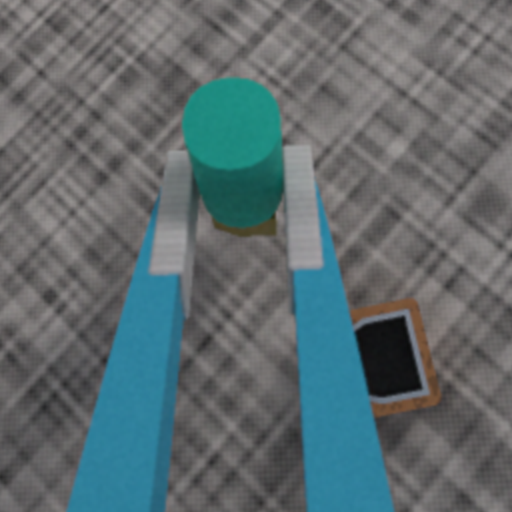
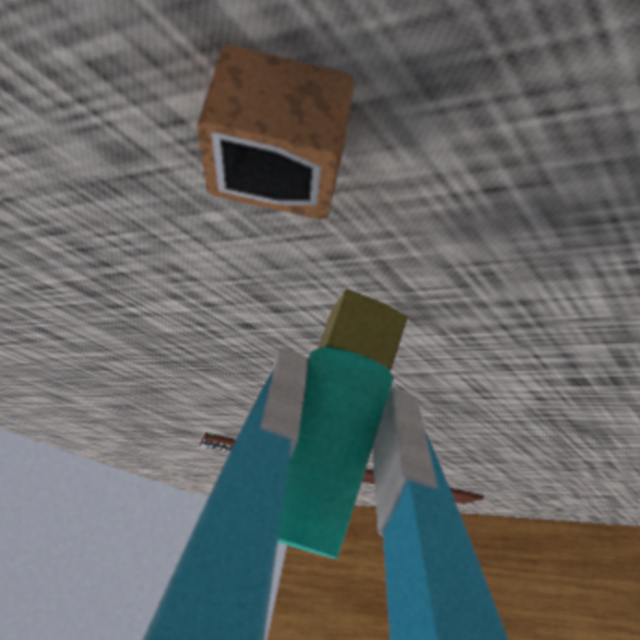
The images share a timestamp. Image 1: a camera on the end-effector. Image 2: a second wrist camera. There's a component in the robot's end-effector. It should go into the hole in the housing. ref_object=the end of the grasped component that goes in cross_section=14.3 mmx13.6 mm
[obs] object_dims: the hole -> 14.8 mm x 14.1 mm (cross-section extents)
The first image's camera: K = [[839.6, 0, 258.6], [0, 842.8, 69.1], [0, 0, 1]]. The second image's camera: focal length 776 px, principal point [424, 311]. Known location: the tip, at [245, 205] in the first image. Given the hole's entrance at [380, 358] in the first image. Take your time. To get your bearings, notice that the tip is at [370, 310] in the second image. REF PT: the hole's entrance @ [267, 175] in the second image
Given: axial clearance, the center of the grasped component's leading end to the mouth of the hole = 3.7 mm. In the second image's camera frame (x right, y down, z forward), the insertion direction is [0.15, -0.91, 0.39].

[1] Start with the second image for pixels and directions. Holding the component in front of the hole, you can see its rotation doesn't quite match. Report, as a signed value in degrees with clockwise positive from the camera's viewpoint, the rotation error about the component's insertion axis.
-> +8 degrees
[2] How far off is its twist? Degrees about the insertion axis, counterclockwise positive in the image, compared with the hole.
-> -8
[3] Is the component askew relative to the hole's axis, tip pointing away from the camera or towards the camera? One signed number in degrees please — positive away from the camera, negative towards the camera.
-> -3
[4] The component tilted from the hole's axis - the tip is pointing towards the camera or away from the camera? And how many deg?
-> Towards, 3°
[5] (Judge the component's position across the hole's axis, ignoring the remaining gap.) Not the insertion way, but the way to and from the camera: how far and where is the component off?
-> 35.9 mm too far from the camera
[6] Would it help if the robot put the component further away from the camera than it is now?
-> No
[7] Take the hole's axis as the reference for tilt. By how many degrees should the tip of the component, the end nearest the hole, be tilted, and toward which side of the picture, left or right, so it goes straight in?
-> 7° to the left
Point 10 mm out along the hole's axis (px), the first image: [379, 355]
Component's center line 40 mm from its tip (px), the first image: [234, 137]
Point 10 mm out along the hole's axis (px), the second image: [252, 230]
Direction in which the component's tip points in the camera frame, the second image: [0.27, -0.89, 0.35]
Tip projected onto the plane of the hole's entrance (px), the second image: [373, 293]
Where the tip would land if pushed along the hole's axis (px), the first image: [247, 208]
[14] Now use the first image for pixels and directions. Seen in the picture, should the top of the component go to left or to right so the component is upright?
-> left
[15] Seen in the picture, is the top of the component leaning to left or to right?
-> right
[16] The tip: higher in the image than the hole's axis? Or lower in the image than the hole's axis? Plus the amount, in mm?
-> Higher, 32.1 mm
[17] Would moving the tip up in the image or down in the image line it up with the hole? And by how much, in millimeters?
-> Down, 32.1 mm
